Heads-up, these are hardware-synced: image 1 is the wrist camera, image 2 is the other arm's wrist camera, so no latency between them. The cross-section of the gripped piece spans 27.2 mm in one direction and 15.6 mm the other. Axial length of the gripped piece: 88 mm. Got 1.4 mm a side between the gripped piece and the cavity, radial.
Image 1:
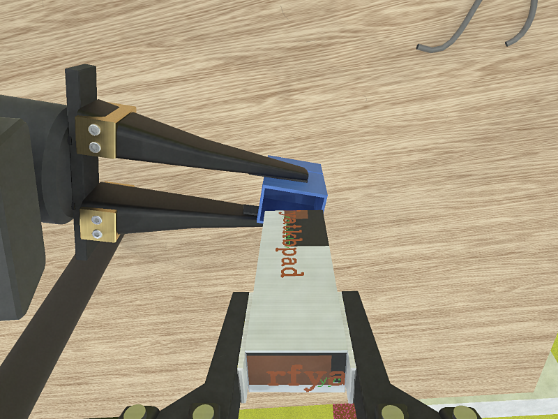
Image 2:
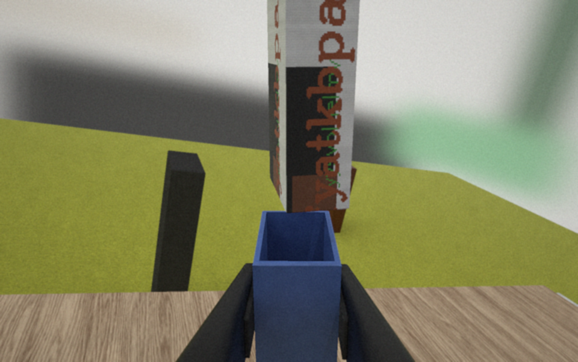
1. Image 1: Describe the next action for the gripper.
Twist the gripped piece 11.1° clockwise, as seen from its back end. Move the gripped piece 1.2 mm to the left and 2.7 mm nearer to the camera. Then push it straight in.
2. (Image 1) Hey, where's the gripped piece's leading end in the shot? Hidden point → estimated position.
[294, 224]
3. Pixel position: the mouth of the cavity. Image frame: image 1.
[291, 209]
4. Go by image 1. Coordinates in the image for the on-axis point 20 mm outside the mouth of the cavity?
[291, 227]
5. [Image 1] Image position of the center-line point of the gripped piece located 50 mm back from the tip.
[295, 288]
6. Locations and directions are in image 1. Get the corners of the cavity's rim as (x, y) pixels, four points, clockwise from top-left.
[264, 188], [324, 197], [316, 229], [259, 220]
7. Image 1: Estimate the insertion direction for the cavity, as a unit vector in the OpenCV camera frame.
[0.03, -0.42, 0.91]
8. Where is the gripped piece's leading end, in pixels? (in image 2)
[305, 192]
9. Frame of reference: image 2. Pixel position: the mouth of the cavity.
[296, 233]
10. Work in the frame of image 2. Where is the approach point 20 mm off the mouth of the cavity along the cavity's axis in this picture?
[296, 164]
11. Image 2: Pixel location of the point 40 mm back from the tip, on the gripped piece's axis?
[307, 36]
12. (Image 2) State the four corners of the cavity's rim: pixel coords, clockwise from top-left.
[266, 212], [324, 212], [334, 261], [259, 260]
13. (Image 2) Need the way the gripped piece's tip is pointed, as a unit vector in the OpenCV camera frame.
[0.00, 0.95, 0.32]
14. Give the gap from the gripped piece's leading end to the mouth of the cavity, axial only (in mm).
11.6 mm
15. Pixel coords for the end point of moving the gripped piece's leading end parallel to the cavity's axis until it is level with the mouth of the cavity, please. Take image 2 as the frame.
[304, 230]
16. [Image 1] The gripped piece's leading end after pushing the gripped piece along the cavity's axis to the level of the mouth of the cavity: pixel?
[293, 214]
